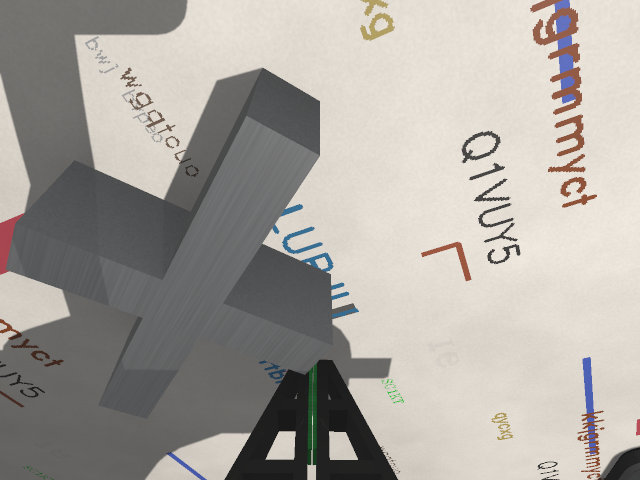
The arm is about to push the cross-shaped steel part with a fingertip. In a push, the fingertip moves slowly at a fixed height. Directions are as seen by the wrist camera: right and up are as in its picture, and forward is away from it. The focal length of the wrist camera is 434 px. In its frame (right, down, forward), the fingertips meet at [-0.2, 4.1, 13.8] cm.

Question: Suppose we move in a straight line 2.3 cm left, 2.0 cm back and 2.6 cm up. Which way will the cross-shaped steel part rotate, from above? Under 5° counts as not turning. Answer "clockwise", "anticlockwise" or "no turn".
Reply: anticlockwise

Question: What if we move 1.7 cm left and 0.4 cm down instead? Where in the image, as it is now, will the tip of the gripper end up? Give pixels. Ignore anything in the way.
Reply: [259, 380]
